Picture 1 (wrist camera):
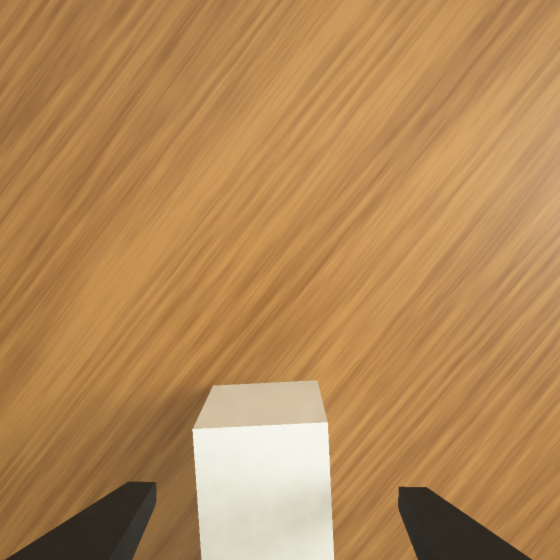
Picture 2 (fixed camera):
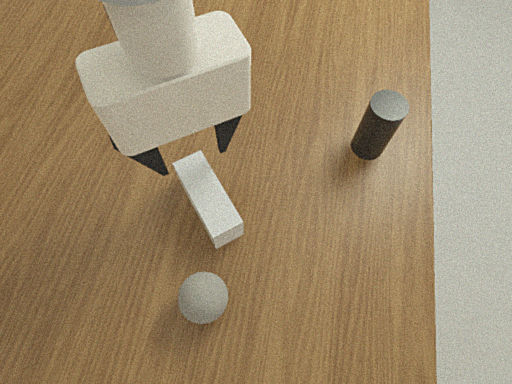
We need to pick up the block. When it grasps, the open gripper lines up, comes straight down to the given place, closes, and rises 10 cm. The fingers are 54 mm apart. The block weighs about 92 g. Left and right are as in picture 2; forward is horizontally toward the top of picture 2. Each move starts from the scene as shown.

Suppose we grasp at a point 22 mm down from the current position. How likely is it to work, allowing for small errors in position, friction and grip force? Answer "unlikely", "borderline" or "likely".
likely

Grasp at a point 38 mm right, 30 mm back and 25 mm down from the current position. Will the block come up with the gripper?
No

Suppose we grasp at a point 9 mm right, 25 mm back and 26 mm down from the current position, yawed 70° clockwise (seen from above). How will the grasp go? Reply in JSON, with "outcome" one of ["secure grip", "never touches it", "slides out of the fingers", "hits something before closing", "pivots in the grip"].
{"outcome": "hits something before closing"}

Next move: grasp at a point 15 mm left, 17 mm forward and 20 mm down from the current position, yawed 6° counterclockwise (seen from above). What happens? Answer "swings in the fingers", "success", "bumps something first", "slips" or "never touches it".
never touches it

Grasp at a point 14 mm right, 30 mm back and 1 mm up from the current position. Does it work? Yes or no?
No

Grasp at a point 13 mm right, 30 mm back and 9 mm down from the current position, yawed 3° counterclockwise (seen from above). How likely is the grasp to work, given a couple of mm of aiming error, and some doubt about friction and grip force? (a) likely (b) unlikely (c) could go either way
c
